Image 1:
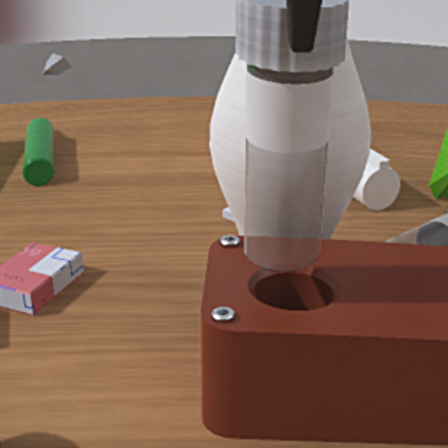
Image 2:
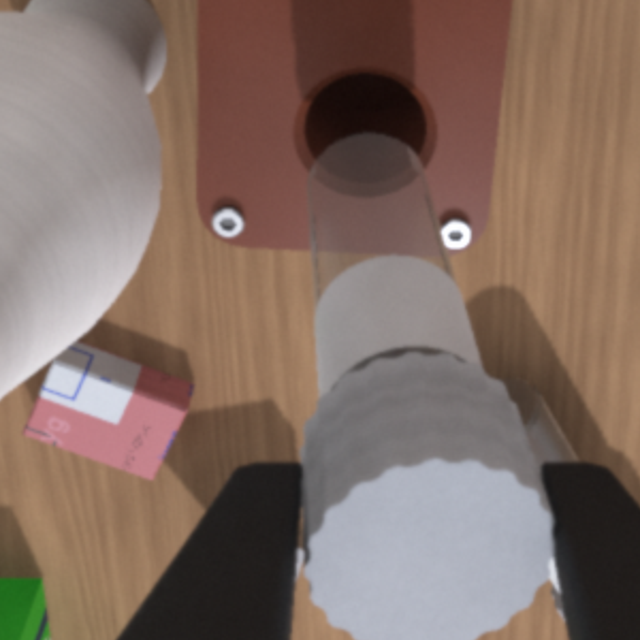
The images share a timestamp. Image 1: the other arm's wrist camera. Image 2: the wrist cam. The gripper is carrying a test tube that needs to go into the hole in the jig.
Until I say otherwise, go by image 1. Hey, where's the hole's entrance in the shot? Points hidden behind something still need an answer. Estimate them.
(294, 286)
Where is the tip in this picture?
(281, 252)
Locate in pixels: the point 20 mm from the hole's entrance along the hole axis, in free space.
(298, 214)
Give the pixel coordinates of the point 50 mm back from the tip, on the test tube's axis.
(290, 60)
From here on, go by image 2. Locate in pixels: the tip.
(366, 184)
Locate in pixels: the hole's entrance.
(365, 133)
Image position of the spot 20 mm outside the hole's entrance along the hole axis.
(364, 198)
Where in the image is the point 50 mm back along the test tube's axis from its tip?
(409, 431)
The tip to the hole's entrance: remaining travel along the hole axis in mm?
9.6 mm
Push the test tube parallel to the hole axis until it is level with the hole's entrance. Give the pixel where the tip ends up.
(366, 154)
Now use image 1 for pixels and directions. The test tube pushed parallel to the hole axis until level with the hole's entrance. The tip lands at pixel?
(279, 286)
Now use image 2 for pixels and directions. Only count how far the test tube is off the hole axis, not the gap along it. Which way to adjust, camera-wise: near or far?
Near.
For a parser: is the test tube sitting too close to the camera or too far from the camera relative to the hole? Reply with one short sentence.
It is too far from the camera.
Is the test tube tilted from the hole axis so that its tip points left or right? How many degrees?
left, 6°
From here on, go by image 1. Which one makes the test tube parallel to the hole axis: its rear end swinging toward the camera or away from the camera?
away
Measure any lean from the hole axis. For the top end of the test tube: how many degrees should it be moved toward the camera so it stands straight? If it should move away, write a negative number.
-6°
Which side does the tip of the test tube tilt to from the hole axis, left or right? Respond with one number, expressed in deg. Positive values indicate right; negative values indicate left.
0
